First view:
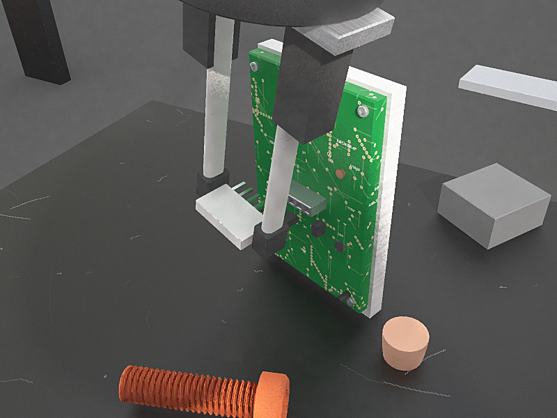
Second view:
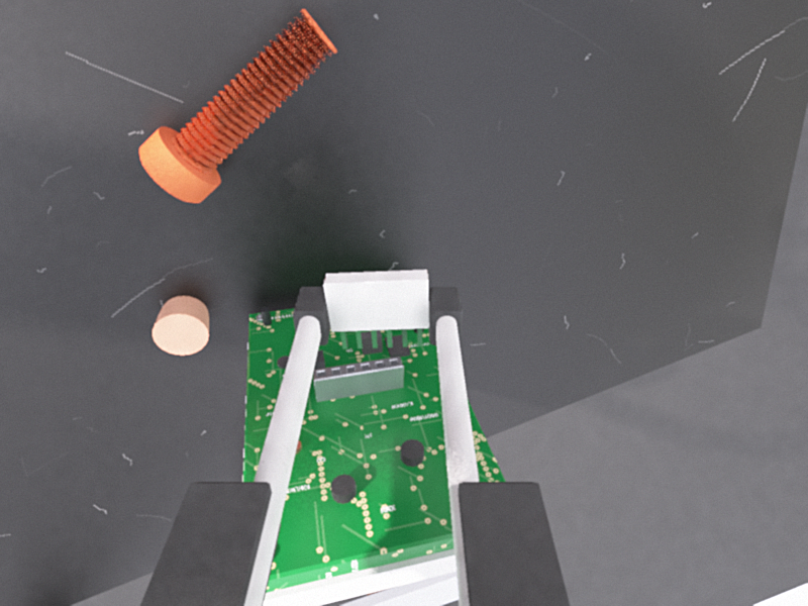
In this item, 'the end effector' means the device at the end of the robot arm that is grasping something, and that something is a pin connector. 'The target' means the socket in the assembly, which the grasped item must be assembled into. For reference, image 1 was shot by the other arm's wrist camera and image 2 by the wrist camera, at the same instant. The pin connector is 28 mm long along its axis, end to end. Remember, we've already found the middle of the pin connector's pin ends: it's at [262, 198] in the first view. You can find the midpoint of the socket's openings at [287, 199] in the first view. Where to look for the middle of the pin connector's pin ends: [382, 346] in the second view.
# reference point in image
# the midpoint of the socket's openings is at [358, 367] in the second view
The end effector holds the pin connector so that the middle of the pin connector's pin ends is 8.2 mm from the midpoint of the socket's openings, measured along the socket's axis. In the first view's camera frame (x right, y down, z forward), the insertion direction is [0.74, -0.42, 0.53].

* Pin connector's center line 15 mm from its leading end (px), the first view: [239, 212]
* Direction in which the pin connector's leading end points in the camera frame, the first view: [0.71, -0.44, 0.56]
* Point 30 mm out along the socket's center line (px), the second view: [353, 296]
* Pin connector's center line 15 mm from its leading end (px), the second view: [379, 310]
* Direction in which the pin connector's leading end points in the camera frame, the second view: [0.05, 0.81, 0.58]
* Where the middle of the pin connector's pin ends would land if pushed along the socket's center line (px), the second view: [383, 364]
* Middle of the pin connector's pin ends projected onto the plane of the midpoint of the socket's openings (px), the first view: [275, 191]
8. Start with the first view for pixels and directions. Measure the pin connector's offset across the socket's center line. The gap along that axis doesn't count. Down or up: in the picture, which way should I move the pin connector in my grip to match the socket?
down
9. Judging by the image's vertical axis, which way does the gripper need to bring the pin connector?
Down
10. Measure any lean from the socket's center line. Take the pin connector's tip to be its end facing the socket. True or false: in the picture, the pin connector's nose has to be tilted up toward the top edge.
False
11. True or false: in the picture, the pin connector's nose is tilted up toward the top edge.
True
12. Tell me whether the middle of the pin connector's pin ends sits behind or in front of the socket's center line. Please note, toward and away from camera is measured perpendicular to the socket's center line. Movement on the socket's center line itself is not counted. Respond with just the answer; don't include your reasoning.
Behind
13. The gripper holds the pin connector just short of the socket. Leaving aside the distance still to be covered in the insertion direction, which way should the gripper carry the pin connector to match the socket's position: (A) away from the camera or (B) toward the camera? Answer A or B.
B
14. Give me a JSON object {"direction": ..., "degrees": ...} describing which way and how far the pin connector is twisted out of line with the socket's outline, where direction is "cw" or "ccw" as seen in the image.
{"direction": "cw", "degrees": 13}
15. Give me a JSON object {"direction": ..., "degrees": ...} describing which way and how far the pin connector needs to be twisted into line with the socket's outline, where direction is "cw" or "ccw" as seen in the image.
{"direction": "ccw", "degrees": 13}
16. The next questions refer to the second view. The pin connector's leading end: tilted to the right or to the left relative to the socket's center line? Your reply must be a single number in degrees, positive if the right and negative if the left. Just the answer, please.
+3
